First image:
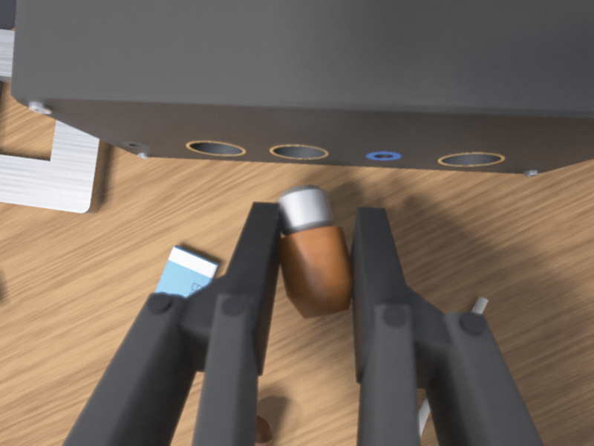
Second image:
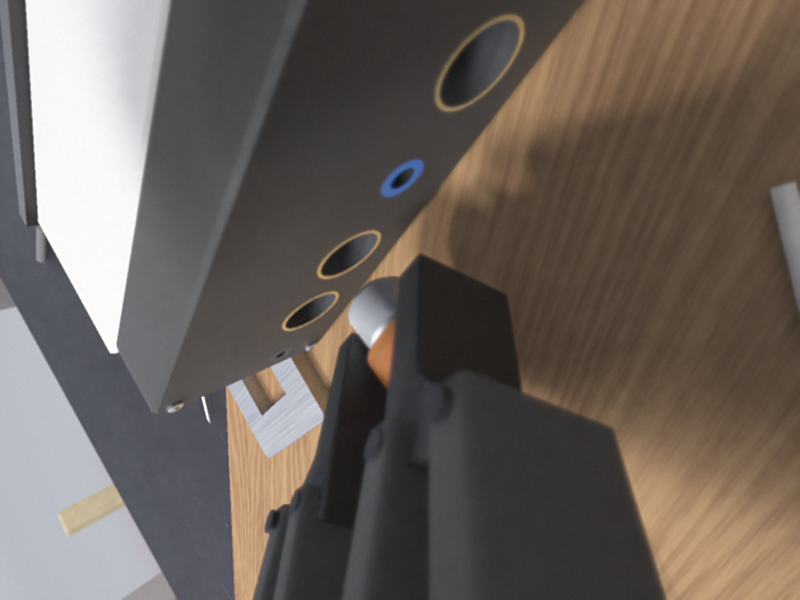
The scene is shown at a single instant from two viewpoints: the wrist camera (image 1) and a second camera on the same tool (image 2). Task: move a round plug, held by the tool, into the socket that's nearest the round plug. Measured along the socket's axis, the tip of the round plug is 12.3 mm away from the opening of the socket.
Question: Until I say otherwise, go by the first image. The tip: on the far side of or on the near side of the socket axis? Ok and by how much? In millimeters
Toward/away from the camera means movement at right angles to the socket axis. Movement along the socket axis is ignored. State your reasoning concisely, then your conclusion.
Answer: The first image: tip at (299, 191), socket at (299, 152)
The second image: tip at (372, 295), socket at (349, 255)
Let g be the gap along the axis, d the offset away from the first image's camera, and s the offset to the right in the first image
s ≈ 0.9 mm
In the first image it looks 11.4 mm out along the axis: 0.97 g + 0.23 d = 11.4
In the second image it looks -1.1 mm across the axis (right is positive): 0.68 d + 0.73 s = -1.1
Solving: g = 12.4 mm, d = -2.6 mm
=> 2.6 mm to the near side

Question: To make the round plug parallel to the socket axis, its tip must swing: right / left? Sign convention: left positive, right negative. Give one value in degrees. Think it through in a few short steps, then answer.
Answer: Tip at (299, 191)
30 mm back along its center line: (321, 289)
If it were straight, that would be at (294, 290)
The difference has a component of 25.8 px right
At about 3.4 px/mm, that's 25.8 / 3.4 = 7.6 mm
Its tail end leans asin(7.6 / 30) = 15° that way, so its tip points left
=> -15

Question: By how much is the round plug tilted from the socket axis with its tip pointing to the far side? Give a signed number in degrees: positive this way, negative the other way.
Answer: +11

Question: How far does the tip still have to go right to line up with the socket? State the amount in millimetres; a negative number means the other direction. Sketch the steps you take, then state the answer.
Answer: Tip at (299, 191), socket at (299, 152)
Gap along the axis ≈ 12.3 mm
Pushed straight in, it lands at (302, 150)
Its miss has a component of 2.9 px right
Scale that way ≈ 3.26 px/mm
Offset = 2.9 / 3.26 = 0.9 mm
=> -0.9

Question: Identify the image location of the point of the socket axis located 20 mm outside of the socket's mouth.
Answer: (295, 216)

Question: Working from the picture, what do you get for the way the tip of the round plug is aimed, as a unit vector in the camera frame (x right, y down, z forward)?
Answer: [-0.20, -0.96, 0.19]

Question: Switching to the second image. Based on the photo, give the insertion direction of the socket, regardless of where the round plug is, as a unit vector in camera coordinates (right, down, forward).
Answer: [-0.57, -0.80, 0.20]

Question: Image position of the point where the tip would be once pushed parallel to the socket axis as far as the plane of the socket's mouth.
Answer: (343, 254)

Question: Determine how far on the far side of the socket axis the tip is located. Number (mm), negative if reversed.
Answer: -2.5

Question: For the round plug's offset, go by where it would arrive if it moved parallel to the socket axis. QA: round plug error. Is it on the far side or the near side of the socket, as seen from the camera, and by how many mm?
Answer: Near side, 2.5 mm
